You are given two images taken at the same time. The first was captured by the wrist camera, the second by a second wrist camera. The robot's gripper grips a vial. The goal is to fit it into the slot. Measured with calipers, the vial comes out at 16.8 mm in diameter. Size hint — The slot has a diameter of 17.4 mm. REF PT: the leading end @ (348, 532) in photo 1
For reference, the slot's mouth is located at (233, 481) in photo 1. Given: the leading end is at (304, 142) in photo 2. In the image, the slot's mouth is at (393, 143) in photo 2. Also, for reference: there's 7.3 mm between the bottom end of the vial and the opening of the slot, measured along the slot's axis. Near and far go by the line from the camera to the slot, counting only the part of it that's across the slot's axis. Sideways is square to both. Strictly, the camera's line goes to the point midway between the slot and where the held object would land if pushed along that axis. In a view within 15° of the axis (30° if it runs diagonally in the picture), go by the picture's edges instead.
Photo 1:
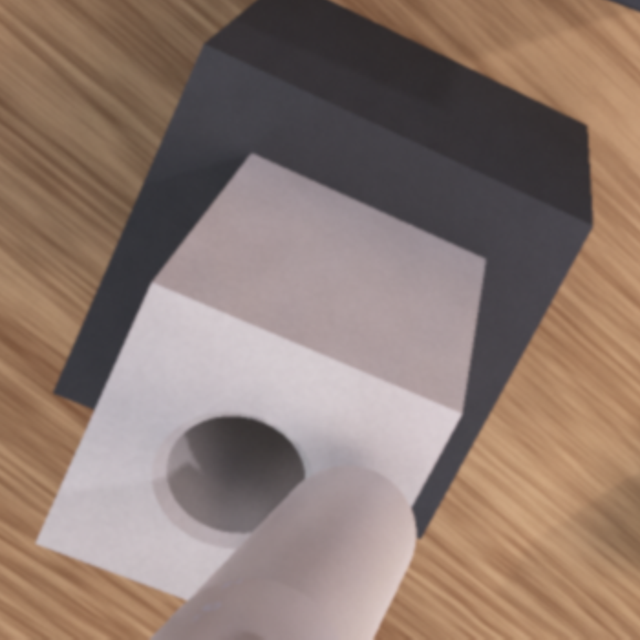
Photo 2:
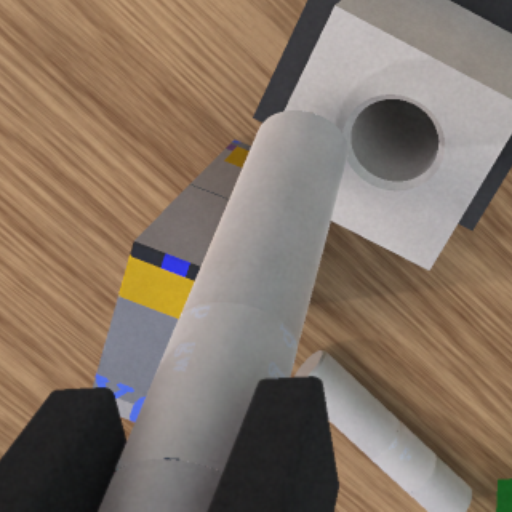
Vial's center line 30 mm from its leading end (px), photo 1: (283, 625)
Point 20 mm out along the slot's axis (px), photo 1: (186, 585)
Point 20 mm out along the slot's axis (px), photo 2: (372, 189)
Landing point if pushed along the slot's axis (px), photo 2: (314, 127)
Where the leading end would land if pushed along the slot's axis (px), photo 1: (357, 497)
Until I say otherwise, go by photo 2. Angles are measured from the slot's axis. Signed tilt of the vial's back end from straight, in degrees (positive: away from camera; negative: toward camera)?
+15.9°
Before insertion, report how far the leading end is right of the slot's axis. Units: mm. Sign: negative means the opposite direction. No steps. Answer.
-14.6
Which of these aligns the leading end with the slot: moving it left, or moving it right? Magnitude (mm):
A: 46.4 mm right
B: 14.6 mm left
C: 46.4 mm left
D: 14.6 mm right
D
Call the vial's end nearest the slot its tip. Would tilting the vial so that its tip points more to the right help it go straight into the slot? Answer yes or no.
yes
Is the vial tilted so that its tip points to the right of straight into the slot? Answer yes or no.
no
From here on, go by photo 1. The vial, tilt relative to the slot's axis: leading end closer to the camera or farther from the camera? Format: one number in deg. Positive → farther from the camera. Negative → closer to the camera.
17.3
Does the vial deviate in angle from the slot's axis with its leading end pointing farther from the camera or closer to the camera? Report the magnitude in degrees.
Farther, 17.3°
